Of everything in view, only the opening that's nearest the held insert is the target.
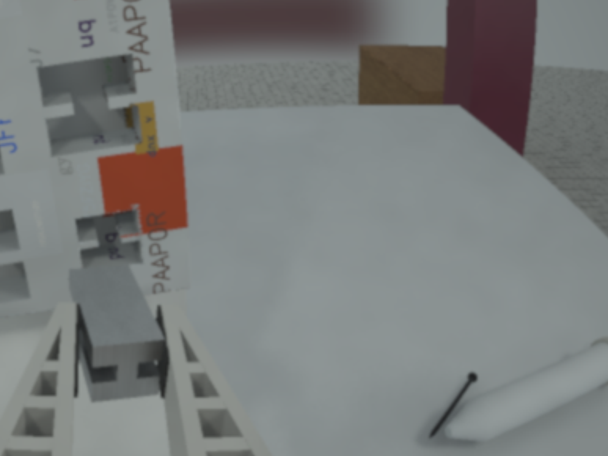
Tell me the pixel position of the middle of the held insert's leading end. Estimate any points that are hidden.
(98, 293)

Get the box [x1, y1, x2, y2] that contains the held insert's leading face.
[68, 265, 128, 319]

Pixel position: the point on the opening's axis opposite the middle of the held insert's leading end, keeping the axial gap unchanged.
(118, 279)

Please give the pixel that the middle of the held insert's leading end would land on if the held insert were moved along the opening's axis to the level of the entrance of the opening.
(91, 254)

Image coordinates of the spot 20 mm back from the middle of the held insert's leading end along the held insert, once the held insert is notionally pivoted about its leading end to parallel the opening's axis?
(105, 336)

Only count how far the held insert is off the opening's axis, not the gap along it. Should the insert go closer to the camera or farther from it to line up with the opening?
Closer

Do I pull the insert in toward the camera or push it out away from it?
Pull it in toward the camera, 3 mm.

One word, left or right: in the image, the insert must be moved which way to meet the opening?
right

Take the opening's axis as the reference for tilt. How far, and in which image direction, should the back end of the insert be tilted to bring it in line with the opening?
6° to the left

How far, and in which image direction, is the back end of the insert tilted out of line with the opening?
6° to the right

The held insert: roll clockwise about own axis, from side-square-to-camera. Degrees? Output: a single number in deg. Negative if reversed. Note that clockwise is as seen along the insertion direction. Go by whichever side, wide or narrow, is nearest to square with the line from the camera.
19

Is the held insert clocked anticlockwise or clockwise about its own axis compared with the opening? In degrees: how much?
clockwise, 9°
